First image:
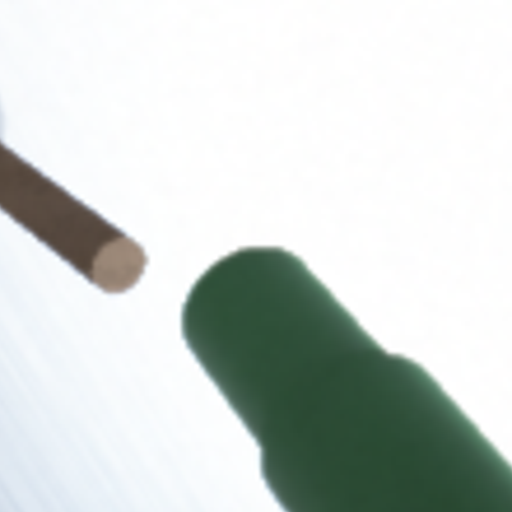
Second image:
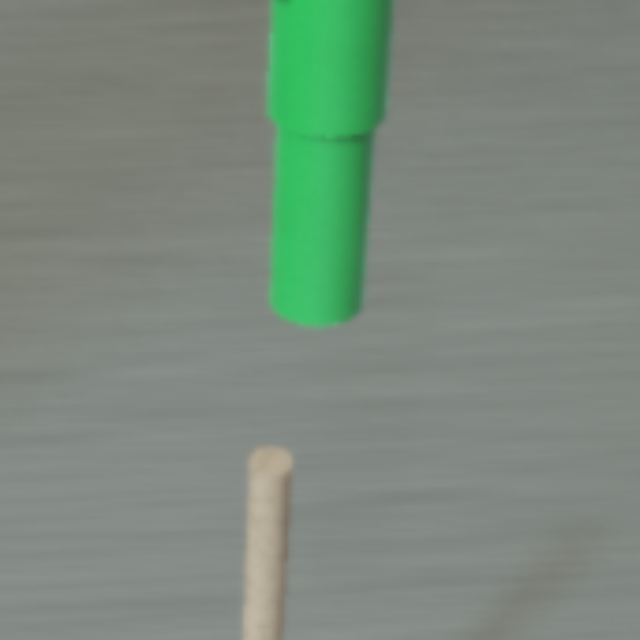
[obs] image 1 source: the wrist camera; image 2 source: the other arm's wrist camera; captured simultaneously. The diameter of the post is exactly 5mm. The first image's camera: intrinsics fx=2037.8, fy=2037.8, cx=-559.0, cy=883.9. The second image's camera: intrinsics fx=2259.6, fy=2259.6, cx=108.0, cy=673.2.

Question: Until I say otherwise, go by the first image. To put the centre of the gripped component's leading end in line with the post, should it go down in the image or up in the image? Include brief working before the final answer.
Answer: Leading end at (246, 307), post at (120, 266)
Gap along the axis ≈ 24.6 mm
Pushed straight on, it lands at (120, 217)
Its miss has a component of 50.8 px up in the image
Scale that way ≈ 11.92 px/mm
Offset = 50.8 / 11.92 = 4.3 mm
So: Down
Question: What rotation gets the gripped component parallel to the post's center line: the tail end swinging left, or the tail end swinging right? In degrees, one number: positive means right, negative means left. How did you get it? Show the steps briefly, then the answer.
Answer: Leading end at (246, 307)
30 mm back along its center line: (392, 486)
If it were straight, that would be at (454, 456)
The difference has a component of 52.3 px left
At about 14.98 px/mm, that's 52.3 / 14.98 = 3.5 mm
Its tail end leans asin(3.5 / 30) = 7° that way, so its leading end points right
So: 7
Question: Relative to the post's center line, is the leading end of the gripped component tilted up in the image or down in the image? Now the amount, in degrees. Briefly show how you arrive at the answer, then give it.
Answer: Leading end at (246, 307)
30 mm back along its center line: (392, 486)
If it were straight, that would be at (454, 456)
The difference has a component of 30.9 px down in the image
At about 15.49 px/mm, that's 30.9 / 15.49 = 2.0 mm
Its tail end leans asin(2.0 / 30) = 4° that way, so its leading end points up in the image
So: 4 degrees up
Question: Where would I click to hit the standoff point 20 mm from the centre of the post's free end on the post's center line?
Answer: (218, 342)
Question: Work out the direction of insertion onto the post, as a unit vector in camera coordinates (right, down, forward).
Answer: [-0.11, -0.55, 0.83]
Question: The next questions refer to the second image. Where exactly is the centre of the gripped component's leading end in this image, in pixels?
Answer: (316, 303)
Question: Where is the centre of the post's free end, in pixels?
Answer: (270, 461)
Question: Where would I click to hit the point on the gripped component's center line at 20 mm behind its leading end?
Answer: (325, 132)
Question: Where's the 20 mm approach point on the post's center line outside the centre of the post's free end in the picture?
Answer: (276, 326)
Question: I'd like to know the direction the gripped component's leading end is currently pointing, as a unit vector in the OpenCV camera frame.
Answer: [0.01, 0.76, 0.65]
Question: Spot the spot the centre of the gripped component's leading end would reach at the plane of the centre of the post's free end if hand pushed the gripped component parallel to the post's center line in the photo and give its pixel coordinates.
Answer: (306, 470)
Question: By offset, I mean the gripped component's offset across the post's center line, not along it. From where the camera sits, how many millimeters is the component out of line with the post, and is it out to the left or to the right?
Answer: 4.1 mm, to the right
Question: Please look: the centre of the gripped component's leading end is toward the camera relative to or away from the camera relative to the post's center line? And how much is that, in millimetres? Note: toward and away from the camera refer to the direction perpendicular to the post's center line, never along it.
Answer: 1.3 mm toward
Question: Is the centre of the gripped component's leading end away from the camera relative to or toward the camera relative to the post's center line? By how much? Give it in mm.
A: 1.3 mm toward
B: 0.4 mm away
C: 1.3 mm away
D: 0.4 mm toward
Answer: A
